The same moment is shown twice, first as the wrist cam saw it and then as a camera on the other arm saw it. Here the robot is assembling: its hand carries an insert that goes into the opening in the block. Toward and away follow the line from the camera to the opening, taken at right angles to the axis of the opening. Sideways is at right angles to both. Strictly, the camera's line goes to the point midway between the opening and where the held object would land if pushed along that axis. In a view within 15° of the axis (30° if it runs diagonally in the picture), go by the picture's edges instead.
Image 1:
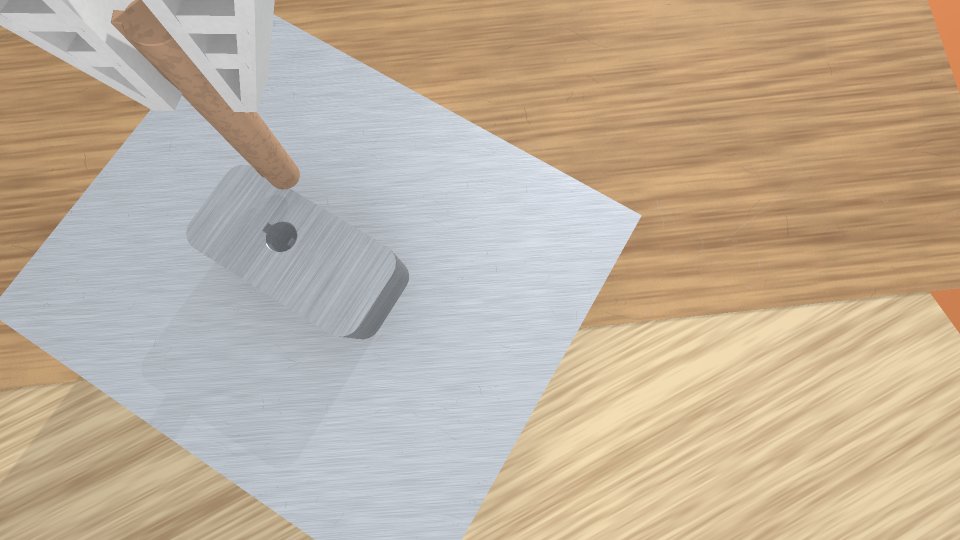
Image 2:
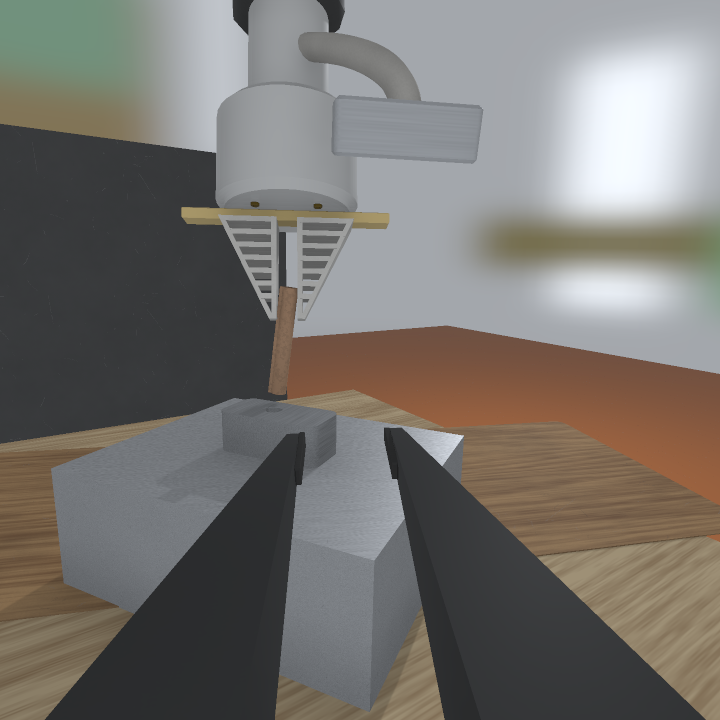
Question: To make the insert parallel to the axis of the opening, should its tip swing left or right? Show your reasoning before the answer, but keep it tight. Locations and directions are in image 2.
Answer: Tip at [278, 392]
50 mm back along its center line: [288, 308]
If it were straight, that would be at [277, 307]
The difference has a component of 10.8 px right
At about 1.78 px/mm, that's 10.8 / 1.78 = 6.1 mm
Its tail end leans asin(6.1 / 50) = 7° that way, so its tip points left
So: Right
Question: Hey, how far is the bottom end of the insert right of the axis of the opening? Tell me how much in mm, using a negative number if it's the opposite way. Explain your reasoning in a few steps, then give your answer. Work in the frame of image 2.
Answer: Tip at [278, 392], opening at [273, 409]
Gap along the axis ≈ 4.9 mm
Pushed straight in, it lands at [278, 400]
Its miss has a component of 4.7 px right
Scale that way ≈ 1.77 px/mm
Offset = 4.7 / 1.77 = 2.7 mm
So: +2.7
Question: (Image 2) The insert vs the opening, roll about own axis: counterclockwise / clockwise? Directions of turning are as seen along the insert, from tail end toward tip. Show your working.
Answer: Across its tip, its midline runs from [269, 391] to [287, 393]
Matched to the opening, that would run from [270, 390] to [285, 395]
So it's rolled about 29° counterclockwise
So: Counterclockwise
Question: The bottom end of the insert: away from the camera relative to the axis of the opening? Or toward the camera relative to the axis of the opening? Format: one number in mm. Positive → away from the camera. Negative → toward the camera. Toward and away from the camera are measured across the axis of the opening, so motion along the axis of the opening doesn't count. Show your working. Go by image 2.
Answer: Image 2: tip at [278, 392], opening at [273, 409]
Image 1: tip at [284, 175], opening at [280, 236]
Let g be the gap along the axis, d the offset away from image 2's camera, and s the offset to the right in image 2
s ≈ 2.6 mm
In image 2 it looks 9.8 mm out along the axis: 0.95 g + 0.3 d = 9.8
In image 1 it looks -15.8 mm across the axis (down is positive): -0.84 d - 0.54 s = -15.8
Solving: g = 4.9 mm, d = 17.1 mm
So: +17.1
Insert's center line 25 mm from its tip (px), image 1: [249, 134]
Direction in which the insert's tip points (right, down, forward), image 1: [-0.11, 0.17, 0.98]
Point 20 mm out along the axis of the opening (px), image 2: [273, 374]
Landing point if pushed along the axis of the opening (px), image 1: [291, 181]
